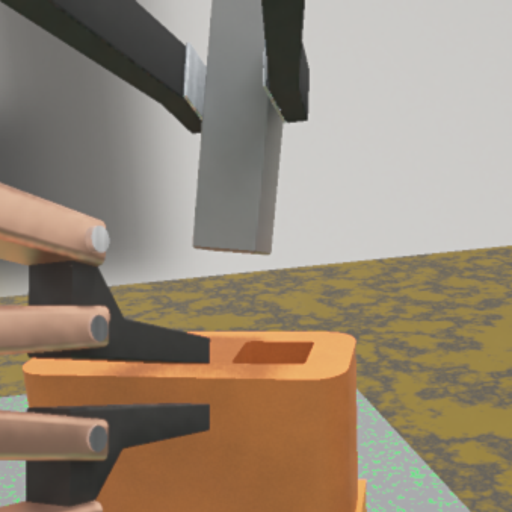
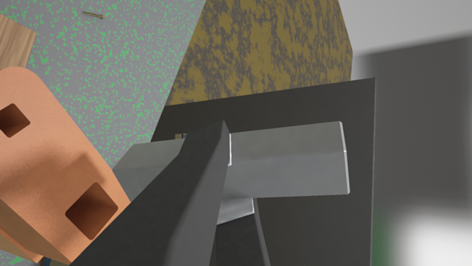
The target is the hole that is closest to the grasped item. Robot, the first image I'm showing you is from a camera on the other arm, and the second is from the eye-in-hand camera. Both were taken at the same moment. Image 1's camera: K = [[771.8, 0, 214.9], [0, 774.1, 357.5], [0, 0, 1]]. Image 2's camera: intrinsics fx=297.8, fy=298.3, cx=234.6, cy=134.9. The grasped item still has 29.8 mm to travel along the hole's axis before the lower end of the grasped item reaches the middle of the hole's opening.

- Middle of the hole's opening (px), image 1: (274, 352)
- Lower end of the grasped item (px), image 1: (232, 252)
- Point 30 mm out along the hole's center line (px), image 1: (269, 259)
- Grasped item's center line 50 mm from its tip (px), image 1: (245, 96)
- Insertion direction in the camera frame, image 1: [0.07, 0.95, 0.31]
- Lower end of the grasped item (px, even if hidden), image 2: (131, 172)
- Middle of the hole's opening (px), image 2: (93, 210)
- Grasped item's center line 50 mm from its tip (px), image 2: (223, 165)
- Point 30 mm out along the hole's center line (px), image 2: (129, 216)
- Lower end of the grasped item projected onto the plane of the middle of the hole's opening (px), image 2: (96, 171)
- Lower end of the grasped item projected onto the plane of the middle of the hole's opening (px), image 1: (238, 338)
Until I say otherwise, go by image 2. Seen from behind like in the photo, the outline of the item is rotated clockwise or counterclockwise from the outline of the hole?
clockwise
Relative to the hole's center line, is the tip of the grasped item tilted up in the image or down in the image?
Down
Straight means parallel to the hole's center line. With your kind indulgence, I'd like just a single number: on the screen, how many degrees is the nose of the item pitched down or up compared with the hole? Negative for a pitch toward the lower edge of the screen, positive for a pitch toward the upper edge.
-7°
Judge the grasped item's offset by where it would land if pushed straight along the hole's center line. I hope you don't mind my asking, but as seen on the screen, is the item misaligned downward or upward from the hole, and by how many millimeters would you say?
Upward, 21.2 mm
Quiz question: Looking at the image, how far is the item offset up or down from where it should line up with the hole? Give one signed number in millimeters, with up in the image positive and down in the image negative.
+21.2 mm
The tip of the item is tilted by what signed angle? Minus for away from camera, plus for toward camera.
+13°
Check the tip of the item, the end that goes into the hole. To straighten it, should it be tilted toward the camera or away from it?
Away from it
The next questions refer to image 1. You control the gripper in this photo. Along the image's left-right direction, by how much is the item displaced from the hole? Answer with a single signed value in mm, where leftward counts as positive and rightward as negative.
+11.6 mm
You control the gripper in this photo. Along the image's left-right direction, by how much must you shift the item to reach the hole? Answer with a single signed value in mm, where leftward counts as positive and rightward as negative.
-11.6 mm
